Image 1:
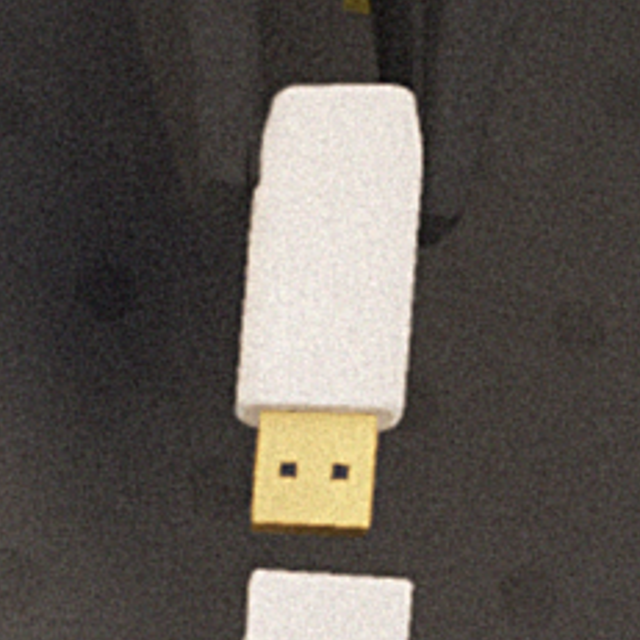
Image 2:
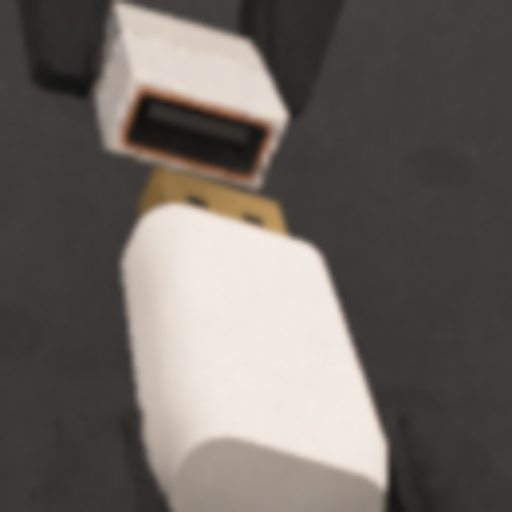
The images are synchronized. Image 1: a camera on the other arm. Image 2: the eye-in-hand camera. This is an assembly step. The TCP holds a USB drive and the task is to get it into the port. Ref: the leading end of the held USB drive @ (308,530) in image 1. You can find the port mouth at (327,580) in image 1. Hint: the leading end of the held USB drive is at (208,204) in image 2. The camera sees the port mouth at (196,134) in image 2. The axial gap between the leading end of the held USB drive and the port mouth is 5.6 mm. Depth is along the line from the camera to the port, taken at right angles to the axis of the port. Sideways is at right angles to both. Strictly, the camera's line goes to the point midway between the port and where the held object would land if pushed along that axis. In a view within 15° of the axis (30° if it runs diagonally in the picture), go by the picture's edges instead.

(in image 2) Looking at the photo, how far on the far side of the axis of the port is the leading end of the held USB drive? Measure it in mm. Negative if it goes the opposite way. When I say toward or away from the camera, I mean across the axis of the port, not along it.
4.6
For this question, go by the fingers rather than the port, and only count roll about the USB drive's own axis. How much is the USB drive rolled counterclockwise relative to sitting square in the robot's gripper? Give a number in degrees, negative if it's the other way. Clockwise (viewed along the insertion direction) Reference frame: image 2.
-18
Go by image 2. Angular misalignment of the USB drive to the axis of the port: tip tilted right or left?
right
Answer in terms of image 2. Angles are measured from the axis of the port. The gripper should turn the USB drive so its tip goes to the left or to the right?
So the tip goes to the left.
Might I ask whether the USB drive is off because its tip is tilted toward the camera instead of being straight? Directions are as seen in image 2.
Yes
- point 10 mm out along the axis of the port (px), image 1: (336,481)
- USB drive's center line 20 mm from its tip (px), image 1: (323,343)
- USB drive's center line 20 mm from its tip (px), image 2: (233,314)
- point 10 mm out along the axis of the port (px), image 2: (209,175)
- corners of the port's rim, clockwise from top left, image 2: (141,90), (270,127), (250,178), (122,142)
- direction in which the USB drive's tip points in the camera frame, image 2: [0.02, -0.56, 0.83]
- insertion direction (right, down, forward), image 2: [0.01, -0.51, 0.86]
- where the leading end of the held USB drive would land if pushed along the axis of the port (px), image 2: (201,181)
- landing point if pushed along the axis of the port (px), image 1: (304,584)
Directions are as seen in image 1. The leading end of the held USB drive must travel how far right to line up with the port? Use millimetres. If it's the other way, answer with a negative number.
2.4
